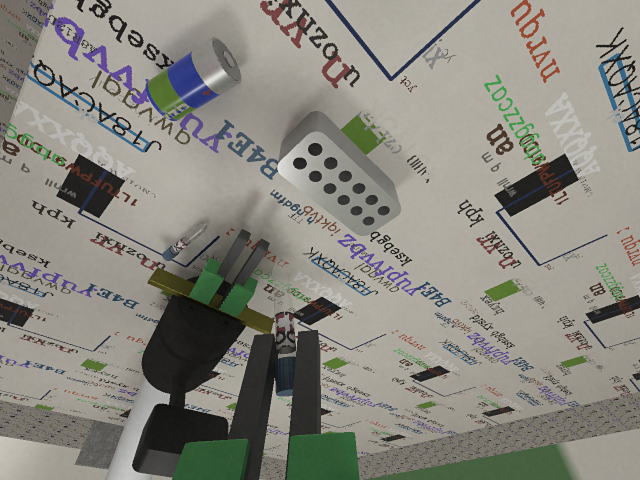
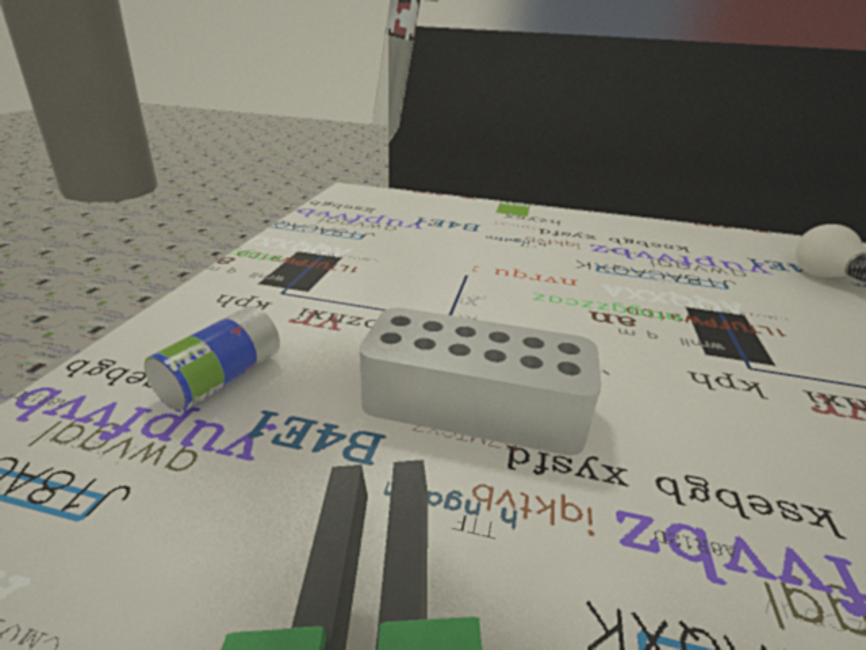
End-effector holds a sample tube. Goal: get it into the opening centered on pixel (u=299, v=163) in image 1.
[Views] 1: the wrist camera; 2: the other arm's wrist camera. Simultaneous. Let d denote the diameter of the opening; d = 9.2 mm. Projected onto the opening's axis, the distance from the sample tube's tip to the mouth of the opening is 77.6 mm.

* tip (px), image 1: (280, 258)
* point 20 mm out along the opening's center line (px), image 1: (298, 181)
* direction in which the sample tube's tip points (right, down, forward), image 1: [-0.13, -0.78, 0.61]
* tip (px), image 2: (381, 147)
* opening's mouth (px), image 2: (391, 338)
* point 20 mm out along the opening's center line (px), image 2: (391, 295)
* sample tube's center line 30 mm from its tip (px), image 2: (398, 42)
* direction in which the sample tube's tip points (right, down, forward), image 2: [-0.21, 0.82, 0.53]
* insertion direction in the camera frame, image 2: [-0.05, 0.86, 0.51]
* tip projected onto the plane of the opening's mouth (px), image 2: (382, 351)
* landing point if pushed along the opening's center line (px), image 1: (289, 172)
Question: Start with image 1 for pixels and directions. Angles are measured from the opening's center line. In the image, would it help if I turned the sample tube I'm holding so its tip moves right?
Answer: Yes
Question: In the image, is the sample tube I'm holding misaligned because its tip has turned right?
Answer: No
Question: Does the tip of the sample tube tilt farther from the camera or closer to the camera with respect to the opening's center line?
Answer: closer
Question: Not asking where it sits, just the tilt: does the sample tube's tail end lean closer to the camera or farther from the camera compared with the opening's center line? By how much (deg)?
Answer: farther, 6 deg
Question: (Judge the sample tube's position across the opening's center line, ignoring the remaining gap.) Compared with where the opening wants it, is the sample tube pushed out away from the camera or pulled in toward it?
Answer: Pushed out
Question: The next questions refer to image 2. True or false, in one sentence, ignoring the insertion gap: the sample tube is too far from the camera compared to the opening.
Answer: False, it is not too far from the camera.
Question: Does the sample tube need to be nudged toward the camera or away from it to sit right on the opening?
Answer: Away from it
